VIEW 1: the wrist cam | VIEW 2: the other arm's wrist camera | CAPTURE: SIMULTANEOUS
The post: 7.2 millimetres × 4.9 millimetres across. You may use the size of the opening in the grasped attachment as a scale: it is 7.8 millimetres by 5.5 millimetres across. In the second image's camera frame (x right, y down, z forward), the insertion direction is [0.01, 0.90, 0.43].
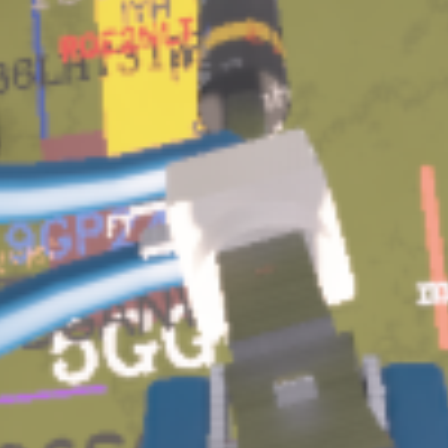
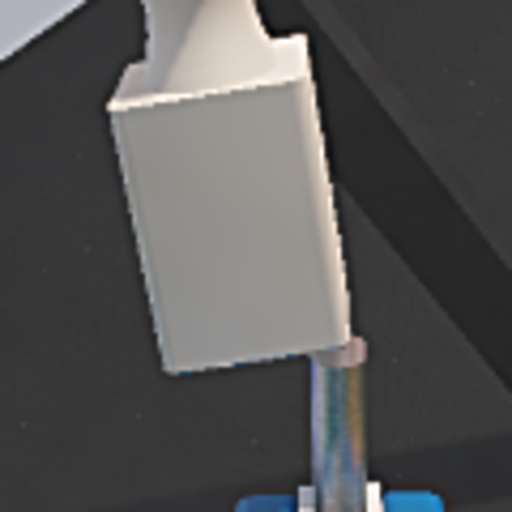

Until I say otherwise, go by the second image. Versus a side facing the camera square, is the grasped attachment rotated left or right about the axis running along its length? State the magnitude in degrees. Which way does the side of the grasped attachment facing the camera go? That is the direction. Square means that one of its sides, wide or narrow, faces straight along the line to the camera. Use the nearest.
left, 5.1°
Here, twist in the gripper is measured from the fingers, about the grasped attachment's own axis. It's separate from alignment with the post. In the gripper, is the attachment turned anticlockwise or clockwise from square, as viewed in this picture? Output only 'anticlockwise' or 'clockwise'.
anticlockwise
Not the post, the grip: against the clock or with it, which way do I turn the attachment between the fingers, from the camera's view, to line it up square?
with
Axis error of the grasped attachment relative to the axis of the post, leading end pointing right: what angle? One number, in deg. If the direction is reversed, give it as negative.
8.3
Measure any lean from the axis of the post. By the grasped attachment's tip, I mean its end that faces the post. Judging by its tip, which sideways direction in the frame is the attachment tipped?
Right
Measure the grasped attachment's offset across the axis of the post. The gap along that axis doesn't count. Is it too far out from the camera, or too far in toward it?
Too far out from the camera, 1.7 mm.
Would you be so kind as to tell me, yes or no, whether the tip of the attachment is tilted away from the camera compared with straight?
No
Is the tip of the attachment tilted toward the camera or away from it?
toward
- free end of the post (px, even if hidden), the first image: (250, 250)
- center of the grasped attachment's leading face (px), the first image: (249, 205)
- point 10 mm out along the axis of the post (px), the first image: (252, 283)
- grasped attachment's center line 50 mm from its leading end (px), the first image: (278, 321)
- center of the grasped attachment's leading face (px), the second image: (260, 325)
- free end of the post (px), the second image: (337, 350)
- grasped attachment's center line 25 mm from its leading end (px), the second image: (207, 52)
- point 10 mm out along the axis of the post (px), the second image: (335, 246)
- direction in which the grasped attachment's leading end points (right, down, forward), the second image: [0.16, 0.92, 0.36]
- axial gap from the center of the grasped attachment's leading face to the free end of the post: 1.9 mm
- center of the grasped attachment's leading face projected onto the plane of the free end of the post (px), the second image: (260, 344)
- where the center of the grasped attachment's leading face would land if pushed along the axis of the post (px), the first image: (249, 199)
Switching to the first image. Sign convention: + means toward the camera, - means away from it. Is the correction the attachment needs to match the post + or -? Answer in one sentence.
The correction is -.
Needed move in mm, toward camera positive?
-7.1 mm
